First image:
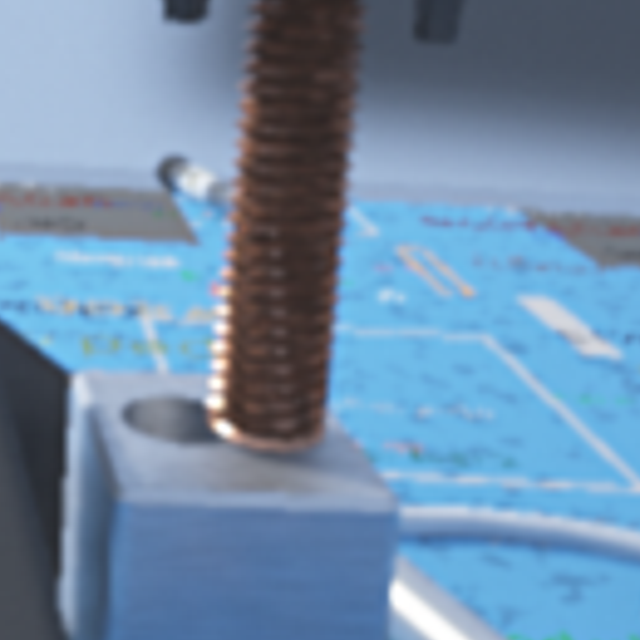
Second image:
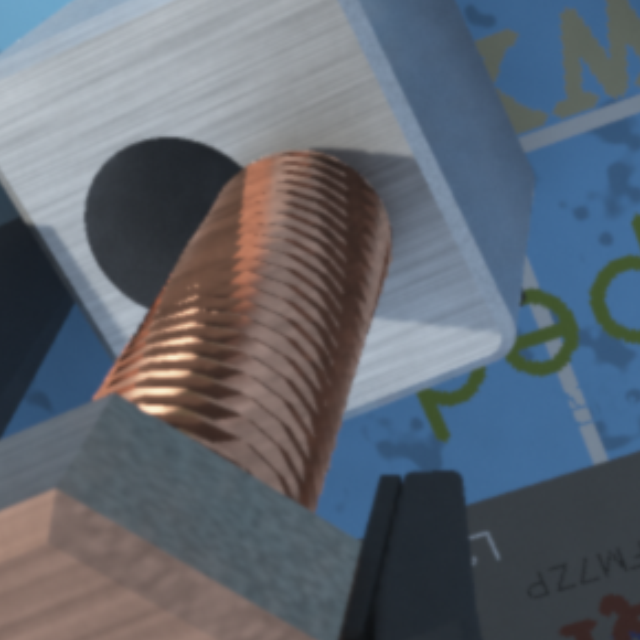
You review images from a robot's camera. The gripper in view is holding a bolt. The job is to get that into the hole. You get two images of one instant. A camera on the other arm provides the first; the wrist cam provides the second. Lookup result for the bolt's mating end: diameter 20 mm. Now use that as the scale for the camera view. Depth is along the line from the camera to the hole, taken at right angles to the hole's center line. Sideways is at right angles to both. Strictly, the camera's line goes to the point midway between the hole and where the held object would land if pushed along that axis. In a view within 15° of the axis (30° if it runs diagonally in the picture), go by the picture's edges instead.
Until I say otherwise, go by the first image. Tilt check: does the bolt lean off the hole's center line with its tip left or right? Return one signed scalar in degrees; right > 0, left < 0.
-1
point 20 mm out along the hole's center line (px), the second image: [133, 298]
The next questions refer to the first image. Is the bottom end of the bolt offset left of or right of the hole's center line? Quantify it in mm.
14.1 mm right
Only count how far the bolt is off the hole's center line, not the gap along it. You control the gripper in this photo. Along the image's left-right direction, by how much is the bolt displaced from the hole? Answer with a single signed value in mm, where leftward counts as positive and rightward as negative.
-14.1 mm
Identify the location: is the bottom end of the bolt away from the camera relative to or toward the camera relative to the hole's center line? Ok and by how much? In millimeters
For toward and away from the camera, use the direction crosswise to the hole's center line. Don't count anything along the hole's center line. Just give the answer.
1.9 mm toward
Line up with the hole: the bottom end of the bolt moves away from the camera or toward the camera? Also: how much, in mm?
1.9 mm away
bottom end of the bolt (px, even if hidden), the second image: [305, 233]
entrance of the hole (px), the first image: [181, 419]
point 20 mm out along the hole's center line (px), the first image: [190, 307]
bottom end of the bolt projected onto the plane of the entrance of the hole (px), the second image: [307, 229]
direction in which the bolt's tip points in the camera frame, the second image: [0.01, -0.49, 0.87]
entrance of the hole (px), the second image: [180, 230]
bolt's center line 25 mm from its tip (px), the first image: [280, 284]
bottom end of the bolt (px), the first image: [266, 428]
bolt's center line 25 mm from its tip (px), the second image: [265, 320]
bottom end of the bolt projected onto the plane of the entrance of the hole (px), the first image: [265, 435]
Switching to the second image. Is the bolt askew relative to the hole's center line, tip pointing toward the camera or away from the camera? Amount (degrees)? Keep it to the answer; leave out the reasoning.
1° away
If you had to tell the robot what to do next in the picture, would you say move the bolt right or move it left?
I'd say move it left.
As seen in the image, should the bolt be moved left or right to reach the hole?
Left
